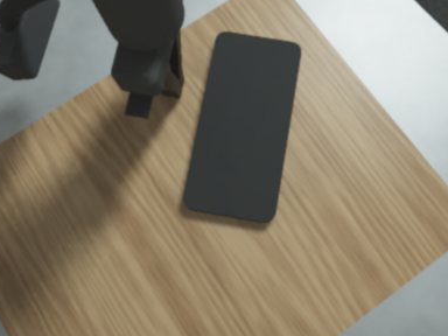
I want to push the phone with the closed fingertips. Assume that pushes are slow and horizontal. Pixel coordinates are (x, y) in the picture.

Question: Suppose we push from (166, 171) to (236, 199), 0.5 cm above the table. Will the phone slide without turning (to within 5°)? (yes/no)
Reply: no
